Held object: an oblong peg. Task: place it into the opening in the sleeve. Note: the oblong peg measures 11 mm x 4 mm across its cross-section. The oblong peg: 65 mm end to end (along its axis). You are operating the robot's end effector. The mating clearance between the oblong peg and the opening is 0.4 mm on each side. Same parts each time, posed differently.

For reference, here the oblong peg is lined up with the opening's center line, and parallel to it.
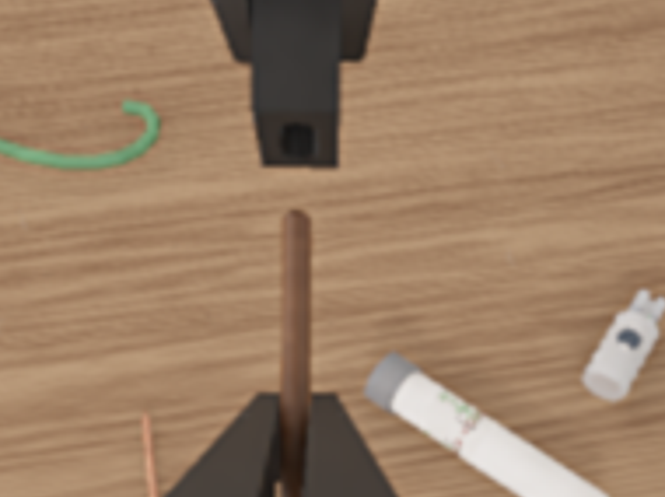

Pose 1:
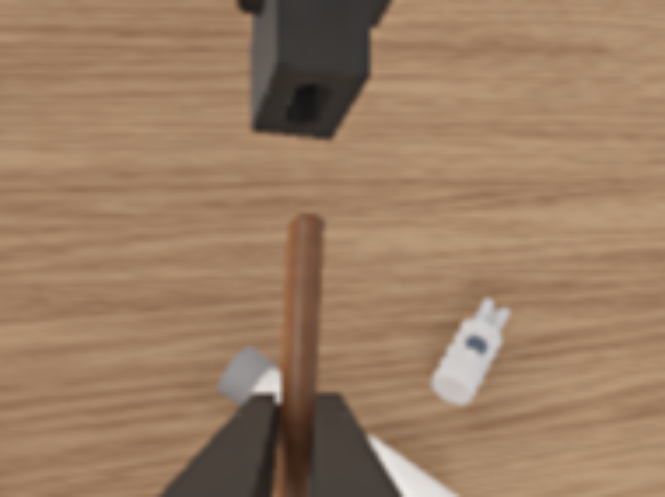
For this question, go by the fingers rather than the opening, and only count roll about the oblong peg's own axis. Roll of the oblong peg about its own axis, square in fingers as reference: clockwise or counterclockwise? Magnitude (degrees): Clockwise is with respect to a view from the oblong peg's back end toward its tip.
Clockwise, 11 deg
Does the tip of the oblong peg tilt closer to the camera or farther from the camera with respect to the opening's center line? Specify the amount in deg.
Closer, 12 deg
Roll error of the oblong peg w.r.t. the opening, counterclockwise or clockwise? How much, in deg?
Counterclockwise, 3 deg
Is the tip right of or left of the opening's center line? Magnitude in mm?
Left, 0.1 mm
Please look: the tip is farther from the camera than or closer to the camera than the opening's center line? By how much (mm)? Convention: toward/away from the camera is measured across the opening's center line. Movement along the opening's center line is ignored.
Farther, 5.2 mm
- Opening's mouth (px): [306, 107]
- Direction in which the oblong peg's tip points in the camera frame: [0.05, -1.00, -0.05]
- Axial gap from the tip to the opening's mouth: 13.3 mm

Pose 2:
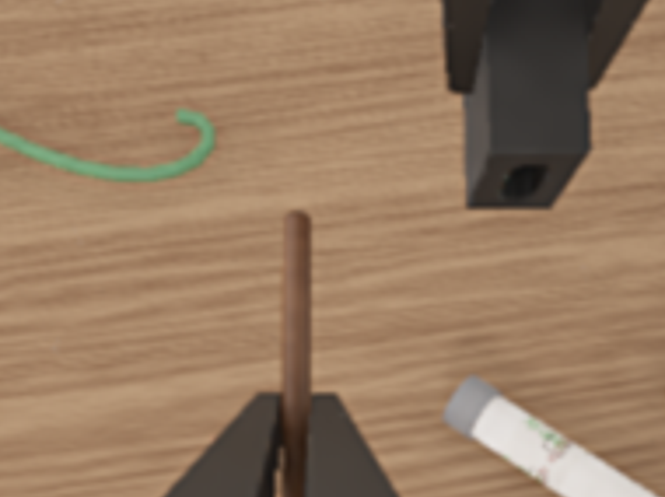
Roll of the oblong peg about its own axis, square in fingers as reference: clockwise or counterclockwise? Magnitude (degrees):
Clockwise, 2 deg
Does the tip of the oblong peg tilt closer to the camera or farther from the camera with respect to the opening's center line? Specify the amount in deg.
0 deg
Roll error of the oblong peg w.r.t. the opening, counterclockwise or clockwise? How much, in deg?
Clockwise, 2 deg
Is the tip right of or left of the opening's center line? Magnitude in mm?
Left, 30.2 mm
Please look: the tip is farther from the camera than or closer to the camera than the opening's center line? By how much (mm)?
Farther, 11.3 mm
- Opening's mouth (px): [523, 184]
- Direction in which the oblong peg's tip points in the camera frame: [0.00, -0.99, 0.16]
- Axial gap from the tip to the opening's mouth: 0.2 mm

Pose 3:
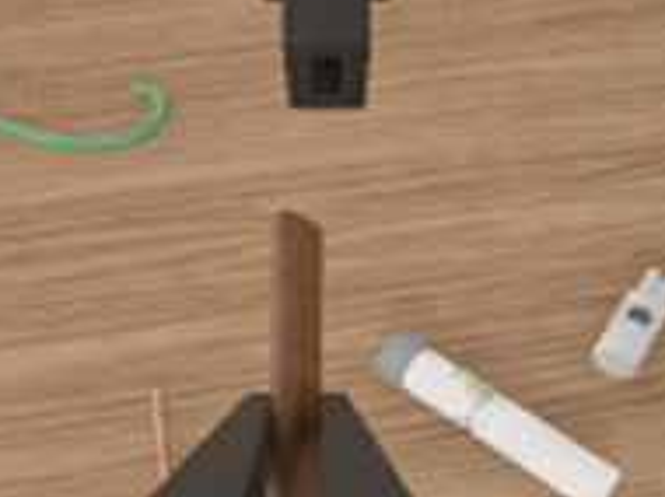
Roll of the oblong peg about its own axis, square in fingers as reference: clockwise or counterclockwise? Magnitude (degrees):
Counterclockwise, 23 deg
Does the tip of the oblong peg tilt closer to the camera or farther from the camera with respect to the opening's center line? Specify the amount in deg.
Closer, 6 deg
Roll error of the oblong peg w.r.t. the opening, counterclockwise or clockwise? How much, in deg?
Counterclockwise, 23 deg
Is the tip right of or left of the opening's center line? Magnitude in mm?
Left, 3.9 mm
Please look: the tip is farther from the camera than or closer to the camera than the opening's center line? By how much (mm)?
Closer, 1.1 mm
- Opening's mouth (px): [326, 79]
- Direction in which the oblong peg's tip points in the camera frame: [0.01, -1.00, 0.06]
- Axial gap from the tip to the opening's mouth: 21.3 mm

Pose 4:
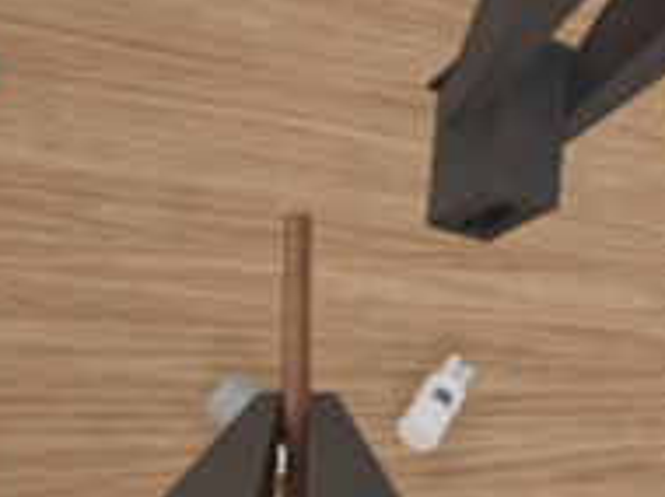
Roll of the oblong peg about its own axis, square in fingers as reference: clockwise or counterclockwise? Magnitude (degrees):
Clockwise, 2 deg
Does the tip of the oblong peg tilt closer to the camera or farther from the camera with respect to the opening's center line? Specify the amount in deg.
Closer, 2 deg
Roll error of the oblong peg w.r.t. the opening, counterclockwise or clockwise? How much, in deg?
Counterclockwise, 21 deg
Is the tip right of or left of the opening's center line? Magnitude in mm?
Left, 28.0 mm
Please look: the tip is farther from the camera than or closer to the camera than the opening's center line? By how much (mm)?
Closer, 11.0 mm
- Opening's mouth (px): [489, 218]
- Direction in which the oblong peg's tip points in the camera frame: [0.00, -0.99, 0.16]
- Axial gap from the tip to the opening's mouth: 7.5 mm

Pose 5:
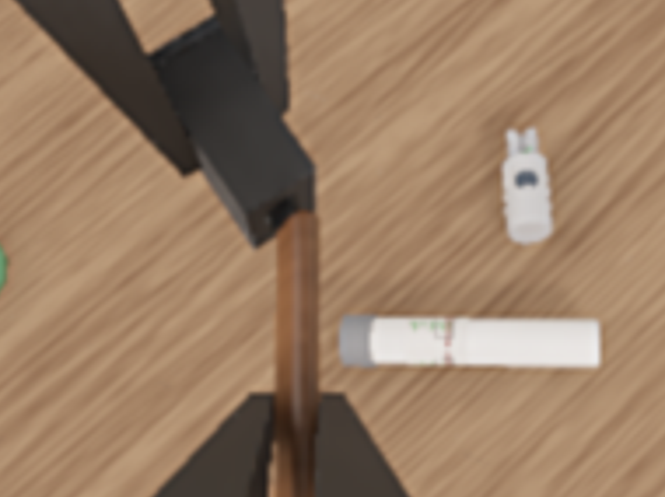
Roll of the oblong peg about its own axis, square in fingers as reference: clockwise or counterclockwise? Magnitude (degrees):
Clockwise, 19 deg
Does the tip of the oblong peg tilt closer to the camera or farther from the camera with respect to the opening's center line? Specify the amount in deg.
Farther, 9 deg
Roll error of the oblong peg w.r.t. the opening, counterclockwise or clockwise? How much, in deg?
Clockwise, 19 deg
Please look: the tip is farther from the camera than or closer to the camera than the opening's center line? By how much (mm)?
Closer, 5.3 mm
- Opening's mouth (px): [284, 213]
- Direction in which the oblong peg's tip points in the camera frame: [0.00, -0.99, 0.16]
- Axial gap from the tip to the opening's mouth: 3.7 mm

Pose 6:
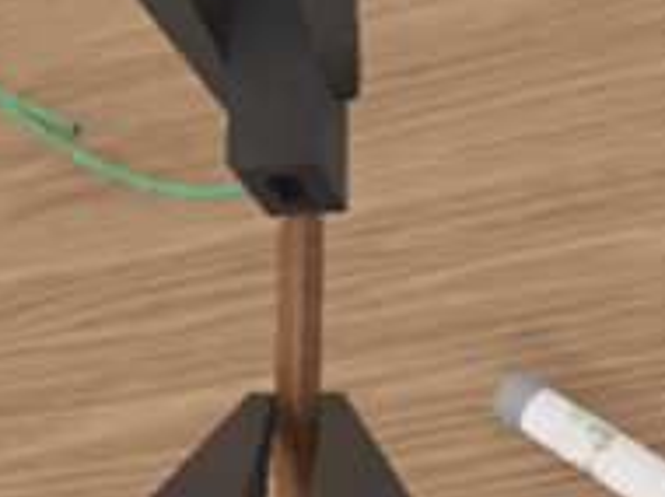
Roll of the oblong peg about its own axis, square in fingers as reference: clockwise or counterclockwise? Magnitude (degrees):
Clockwise, 21 deg
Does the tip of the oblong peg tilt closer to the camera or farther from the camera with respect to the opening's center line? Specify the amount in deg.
Closer, 14 deg
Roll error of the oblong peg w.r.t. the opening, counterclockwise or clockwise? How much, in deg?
Clockwise, 33 deg
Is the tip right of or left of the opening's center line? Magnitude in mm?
Right, 1.3 mm
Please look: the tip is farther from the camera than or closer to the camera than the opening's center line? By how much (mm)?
Closer, 1.2 mm
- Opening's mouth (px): [290, 192]
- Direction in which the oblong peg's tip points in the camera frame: [0.03, -1.00, -0.08]
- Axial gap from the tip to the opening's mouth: 3.9 mm

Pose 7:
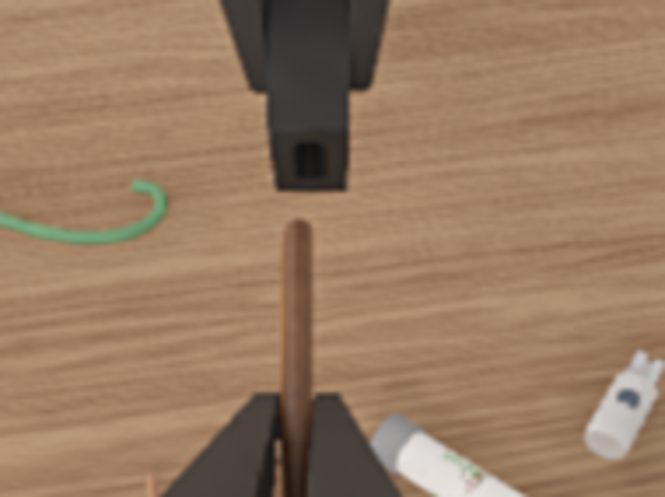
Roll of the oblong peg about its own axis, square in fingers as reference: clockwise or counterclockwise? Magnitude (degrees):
Clockwise, 7 deg
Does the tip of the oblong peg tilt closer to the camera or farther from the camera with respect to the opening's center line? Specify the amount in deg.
Farther, 8 deg
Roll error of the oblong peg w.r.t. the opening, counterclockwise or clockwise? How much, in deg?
Clockwise, 7 deg
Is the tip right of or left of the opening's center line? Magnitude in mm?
Left, 2.0 mm
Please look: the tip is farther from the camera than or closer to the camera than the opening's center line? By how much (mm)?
Closer, 0.1 mm
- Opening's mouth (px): [310, 163]
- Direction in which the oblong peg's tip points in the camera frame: [-0.02, -0.92, 0.40]
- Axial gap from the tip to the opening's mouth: 12.2 mm
